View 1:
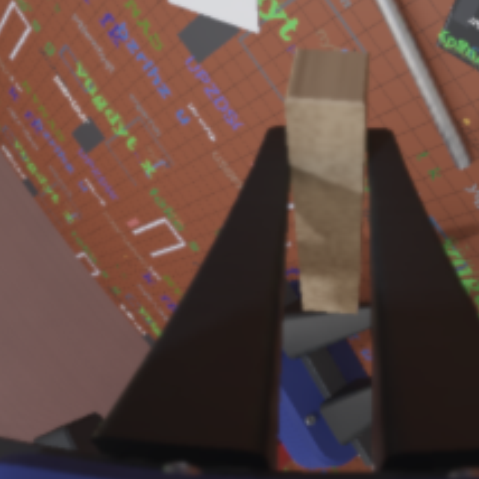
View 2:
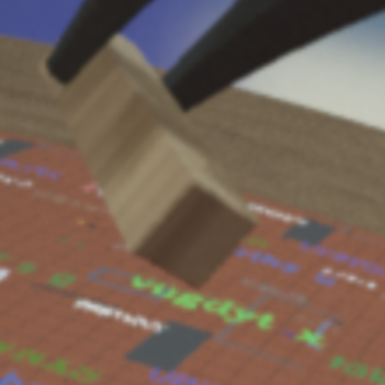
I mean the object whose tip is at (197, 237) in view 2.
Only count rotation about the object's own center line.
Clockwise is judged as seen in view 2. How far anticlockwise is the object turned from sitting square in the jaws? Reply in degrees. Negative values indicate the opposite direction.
5.3
